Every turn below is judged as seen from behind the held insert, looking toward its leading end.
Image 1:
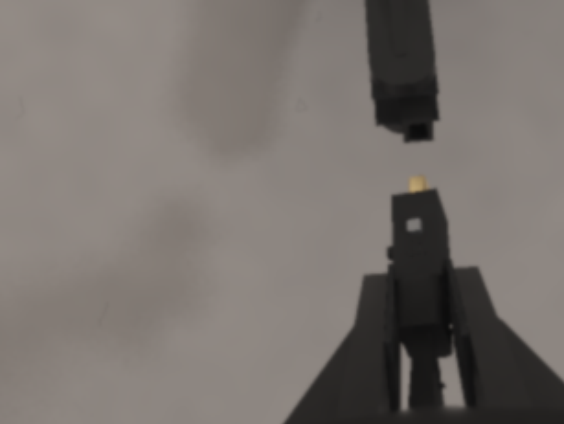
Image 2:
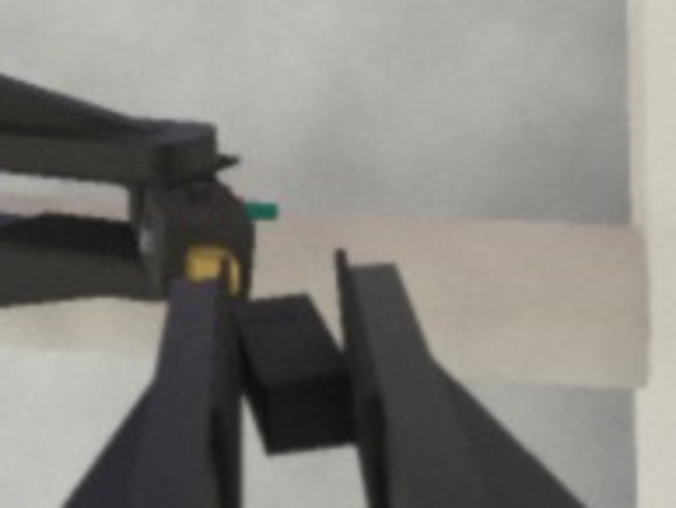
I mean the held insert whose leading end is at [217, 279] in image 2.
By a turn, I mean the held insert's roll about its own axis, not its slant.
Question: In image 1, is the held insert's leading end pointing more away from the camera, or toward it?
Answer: Away
